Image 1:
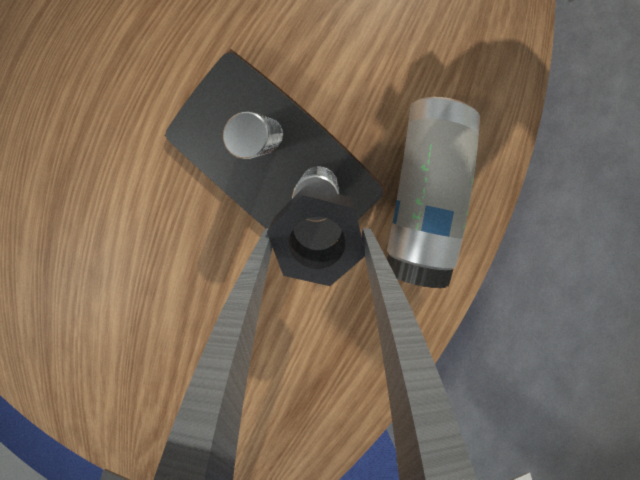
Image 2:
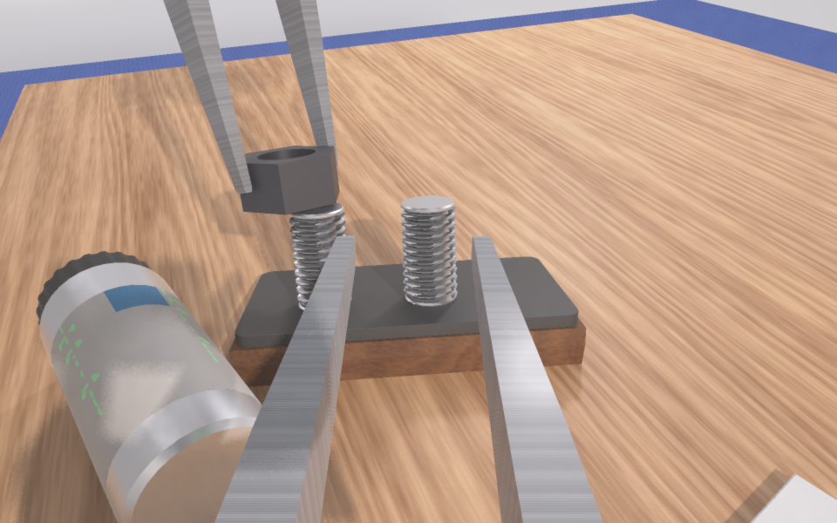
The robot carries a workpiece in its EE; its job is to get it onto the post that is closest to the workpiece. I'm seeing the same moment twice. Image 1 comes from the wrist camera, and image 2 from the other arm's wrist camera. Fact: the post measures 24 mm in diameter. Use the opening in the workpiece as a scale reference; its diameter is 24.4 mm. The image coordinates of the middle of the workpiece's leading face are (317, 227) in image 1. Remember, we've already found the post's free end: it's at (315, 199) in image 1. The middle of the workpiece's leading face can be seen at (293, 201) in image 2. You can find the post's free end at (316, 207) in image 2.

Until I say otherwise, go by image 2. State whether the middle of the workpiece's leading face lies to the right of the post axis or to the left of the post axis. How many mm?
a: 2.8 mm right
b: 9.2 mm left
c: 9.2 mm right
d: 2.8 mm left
b
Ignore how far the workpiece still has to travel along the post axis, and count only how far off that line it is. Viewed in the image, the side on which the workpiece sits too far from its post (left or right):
Left
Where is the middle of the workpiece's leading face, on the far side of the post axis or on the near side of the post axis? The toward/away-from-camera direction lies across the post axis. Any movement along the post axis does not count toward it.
Far side
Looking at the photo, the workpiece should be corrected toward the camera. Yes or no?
Yes
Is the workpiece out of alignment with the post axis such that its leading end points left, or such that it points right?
Right
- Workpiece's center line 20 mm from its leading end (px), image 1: (317, 243)
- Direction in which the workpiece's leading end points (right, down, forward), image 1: [0.00, -0.38, 0.92]
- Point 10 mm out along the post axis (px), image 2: (314, 184)
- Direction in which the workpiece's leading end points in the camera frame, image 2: [0.07, 0.94, 0.34]
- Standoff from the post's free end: 0.9 mm
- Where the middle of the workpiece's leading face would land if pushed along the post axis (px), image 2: (293, 203)
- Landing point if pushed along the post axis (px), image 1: (317, 227)
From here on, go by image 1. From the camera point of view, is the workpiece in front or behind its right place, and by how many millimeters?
Behind, 14.0 mm
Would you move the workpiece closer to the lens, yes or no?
Yes
